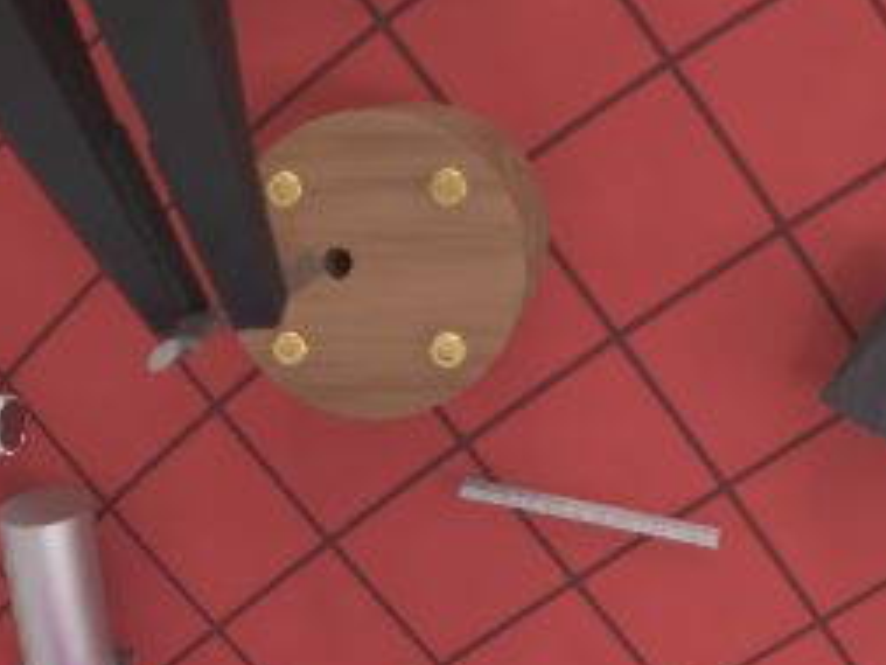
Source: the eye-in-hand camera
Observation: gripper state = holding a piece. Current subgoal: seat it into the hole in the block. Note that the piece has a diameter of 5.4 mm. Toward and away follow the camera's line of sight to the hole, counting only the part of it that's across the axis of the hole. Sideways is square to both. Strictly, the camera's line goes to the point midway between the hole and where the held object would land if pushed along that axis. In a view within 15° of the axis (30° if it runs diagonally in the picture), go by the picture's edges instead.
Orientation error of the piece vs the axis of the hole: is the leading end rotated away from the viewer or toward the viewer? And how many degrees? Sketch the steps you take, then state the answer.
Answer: If it were straight, the piece would be seen about 21° from end-on
It's seen about 21° from end-on
Its back end leans 21 - 21 = 0°
So: 0 deg
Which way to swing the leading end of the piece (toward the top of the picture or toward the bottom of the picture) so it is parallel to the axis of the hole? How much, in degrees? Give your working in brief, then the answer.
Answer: Leading end at [307, 268]
50 mm back along its center line: [186, 341]
If it were straight, that would be at [185, 345]
The difference has a component of 3.2 px toward the top of the picture
At about 7.85 px/mm, that's 3.2 / 7.85 = 0.4 mm
Its back end leans asin(0.4 / 50) = 0° that way
So: 0 deg
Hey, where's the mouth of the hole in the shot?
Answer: [336, 263]
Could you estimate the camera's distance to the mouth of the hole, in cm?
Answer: 20.1 cm
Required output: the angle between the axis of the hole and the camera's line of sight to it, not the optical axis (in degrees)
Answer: 20
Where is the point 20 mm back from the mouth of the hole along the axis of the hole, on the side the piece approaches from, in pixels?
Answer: [302, 285]
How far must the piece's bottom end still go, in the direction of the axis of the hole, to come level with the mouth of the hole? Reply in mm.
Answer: 16.9 mm
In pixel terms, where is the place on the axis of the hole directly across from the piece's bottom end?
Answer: [307, 281]
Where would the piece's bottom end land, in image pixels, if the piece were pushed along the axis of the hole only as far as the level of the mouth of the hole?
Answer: [336, 250]
